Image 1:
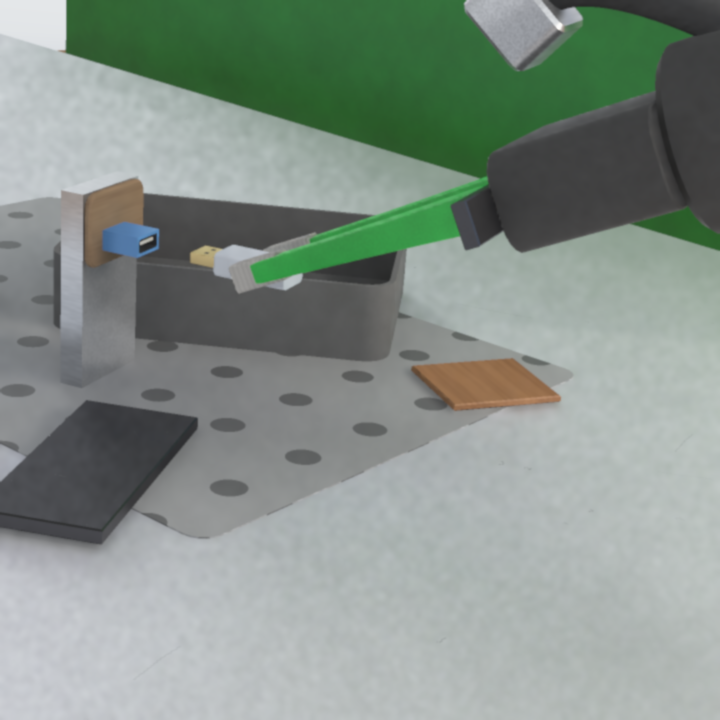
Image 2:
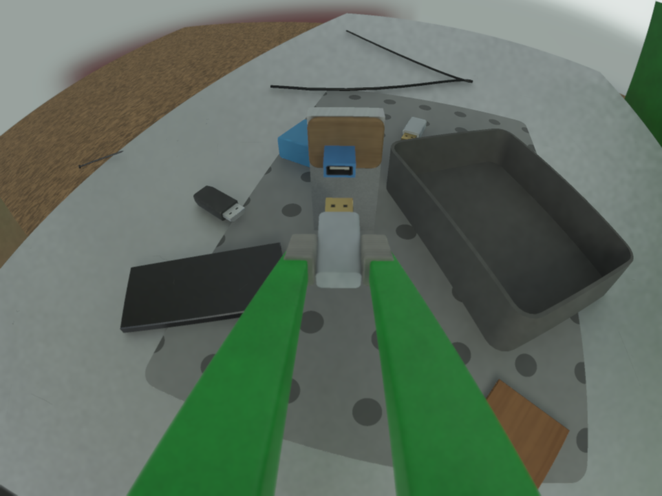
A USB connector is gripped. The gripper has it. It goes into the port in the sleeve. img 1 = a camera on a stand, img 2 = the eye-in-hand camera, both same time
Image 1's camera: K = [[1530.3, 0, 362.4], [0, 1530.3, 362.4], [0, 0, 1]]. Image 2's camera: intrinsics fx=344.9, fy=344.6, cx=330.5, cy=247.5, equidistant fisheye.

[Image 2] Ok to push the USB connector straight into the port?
Yes. It's lined up and straight, so slide it straight in.
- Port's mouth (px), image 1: (148, 243)
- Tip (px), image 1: (197, 254)
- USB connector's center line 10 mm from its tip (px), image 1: (219, 258)
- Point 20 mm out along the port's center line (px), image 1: (190, 252)
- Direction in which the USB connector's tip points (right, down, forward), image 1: [-0.90, -0.21, 0.38]
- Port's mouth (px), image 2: (339, 170)
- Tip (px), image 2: (339, 201)
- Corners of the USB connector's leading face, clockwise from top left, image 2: (325, 197), (352, 197), (352, 205), (325, 205)
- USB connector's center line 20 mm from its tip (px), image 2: (339, 233)
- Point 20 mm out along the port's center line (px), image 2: (339, 196)
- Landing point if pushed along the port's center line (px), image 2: (339, 170)
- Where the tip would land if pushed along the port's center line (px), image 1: (148, 243)
